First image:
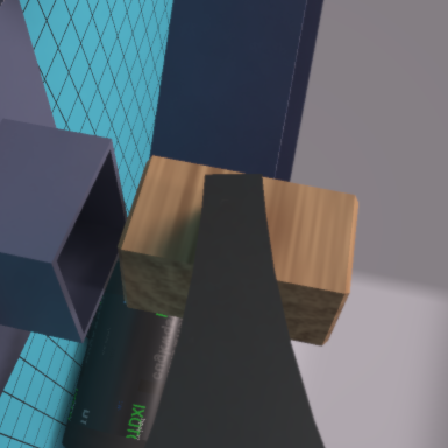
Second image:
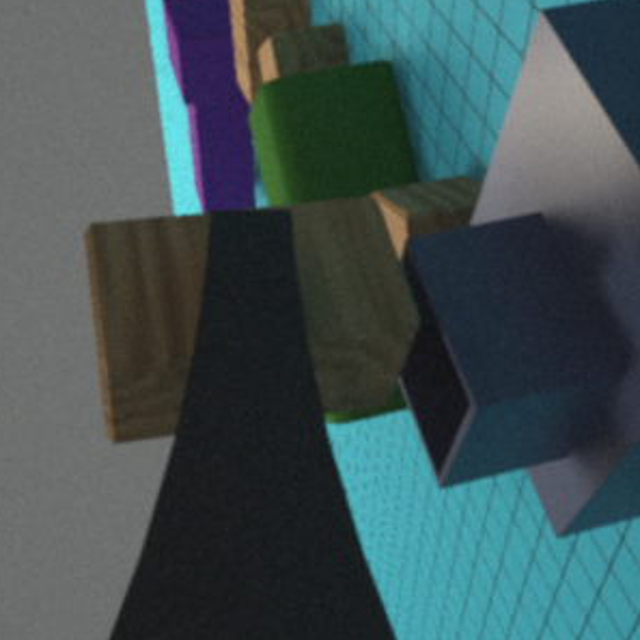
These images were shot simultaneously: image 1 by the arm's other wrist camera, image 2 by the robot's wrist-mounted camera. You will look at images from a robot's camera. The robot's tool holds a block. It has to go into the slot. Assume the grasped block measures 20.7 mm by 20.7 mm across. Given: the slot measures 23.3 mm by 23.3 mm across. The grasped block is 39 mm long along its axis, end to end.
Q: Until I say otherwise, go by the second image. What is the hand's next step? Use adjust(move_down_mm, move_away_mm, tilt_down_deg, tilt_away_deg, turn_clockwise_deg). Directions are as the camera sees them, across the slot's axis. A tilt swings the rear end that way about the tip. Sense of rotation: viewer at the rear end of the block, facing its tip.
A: adjust(9.8, 1.6, 5, 2, 1)
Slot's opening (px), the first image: (96, 243)
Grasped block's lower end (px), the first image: (135, 232)
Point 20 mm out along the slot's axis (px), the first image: (208, 266)
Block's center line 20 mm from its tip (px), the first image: (240, 252)
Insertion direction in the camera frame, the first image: [-0.97, -0.19, 0.13]
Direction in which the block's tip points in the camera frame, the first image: [-0.98, -0.19, 0.03]
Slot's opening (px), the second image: (423, 367)
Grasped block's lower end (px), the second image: (385, 302)
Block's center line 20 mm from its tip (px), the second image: (242, 319)
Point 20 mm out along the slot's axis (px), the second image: (283, 399)
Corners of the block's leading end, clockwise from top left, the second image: (380, 205), (420, 321), (391, 396), (357, 287)
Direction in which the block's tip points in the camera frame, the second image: [0.98, -0.11, 0.18]
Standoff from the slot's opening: 3.5 mm
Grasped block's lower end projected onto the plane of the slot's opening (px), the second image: (410, 297)
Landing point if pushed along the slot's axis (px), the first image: (117, 228)
